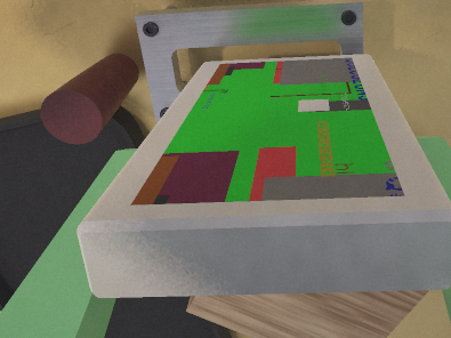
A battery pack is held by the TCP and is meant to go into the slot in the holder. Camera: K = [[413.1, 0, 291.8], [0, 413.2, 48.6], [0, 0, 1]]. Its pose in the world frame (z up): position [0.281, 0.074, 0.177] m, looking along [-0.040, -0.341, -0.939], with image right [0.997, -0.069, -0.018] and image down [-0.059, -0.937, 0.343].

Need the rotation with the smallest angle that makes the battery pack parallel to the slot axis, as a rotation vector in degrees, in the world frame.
[4, 0, 0]
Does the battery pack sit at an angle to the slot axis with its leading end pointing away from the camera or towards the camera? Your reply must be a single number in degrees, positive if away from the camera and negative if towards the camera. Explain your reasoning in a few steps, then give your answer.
Leading end at (287, 77)
50 mm back along its center line: (280, 142)
If it were straight, that would be at (281, 155)
The difference has a component of 12.2 px towards the camera
At about 3.33 px/mm, that's 12.2 / 3.33 = 3.7 mm
Its back end leans asin(3.7 / 50) = 4° that way, so its leading end points away from the camera
=> 4
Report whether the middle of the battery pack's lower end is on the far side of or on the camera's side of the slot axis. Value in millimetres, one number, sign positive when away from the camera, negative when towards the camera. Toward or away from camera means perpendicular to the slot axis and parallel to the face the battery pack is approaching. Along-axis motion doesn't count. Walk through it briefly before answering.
Leading end at (287, 77), slot at (257, 68)
Gap along the axis ≈ 9.3 mm
Pushed straight in, it lands at (288, 67)
Its miss has a component of 5.5 px towards the camera
Scale that way ≈ 2.34 px/mm
Offset = 5.5 / 2.34 = 2.4 mm
=> -2.4
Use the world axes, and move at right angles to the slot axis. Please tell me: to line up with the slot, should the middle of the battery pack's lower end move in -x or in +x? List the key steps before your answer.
Move right ≈ -11.9 mm, along [0.97, -0.23, 0.00]
Move away from the camera ≈ 2.4 mm, along [-0.23, -0.97, 0.00]
x: -11.9 × 0.97 + 2.4 × -0.23 = -12.1 mm
=> -x
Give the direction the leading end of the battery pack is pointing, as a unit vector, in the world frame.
[0.00, -0.08, -1.00]
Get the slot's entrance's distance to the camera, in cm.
16.4 cm
